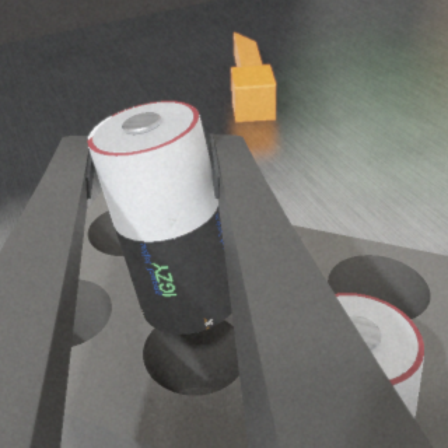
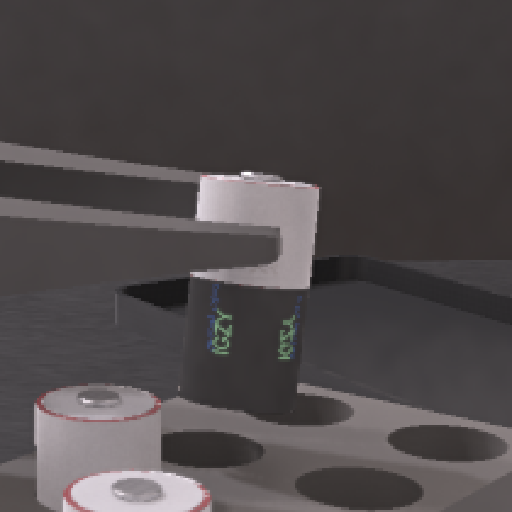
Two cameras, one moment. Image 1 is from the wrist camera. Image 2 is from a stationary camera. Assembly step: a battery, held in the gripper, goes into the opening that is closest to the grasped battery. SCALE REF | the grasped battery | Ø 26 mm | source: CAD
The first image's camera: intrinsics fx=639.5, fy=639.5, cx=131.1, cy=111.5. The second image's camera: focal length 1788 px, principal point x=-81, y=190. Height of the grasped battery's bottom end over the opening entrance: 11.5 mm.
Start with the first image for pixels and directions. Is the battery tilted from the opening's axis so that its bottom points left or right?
right
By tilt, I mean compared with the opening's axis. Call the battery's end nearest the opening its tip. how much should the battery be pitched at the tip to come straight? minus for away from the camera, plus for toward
-4°
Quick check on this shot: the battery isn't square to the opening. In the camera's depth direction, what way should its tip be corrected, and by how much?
Away from the camera, 4°
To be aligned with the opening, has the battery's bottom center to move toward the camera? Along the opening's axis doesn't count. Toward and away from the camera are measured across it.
yes
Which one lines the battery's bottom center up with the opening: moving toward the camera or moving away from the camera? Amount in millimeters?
toward, 6.8 mm
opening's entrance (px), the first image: x=194, y=351
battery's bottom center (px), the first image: x=190, y=298
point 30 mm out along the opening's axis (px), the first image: x=186, y=259
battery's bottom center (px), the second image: x=235, y=402
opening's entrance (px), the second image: x=204, y=448
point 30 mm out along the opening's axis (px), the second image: x=206, y=320
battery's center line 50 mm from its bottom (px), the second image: x=260, y=180
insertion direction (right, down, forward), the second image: [0.02, 0.98, 0.18]
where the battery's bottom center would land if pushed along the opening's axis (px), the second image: x=235, y=451
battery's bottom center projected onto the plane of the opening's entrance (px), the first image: x=193, y=330
